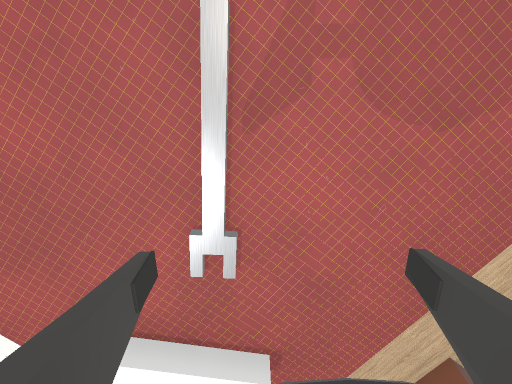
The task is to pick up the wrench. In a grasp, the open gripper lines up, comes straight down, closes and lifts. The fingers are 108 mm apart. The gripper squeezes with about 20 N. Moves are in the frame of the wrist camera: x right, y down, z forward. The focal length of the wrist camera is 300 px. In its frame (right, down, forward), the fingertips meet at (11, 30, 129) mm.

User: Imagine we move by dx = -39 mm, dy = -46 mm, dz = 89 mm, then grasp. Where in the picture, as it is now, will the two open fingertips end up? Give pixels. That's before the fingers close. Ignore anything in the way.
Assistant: (143, 171) and (291, 170)

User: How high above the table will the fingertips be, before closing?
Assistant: 3 mm

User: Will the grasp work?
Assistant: Yes

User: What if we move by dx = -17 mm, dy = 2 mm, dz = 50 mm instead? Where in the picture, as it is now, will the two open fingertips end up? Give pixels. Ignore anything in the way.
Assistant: (156, 247) and (336, 245)

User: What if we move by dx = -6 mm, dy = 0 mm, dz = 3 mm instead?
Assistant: (145, 261) and (389, 258)
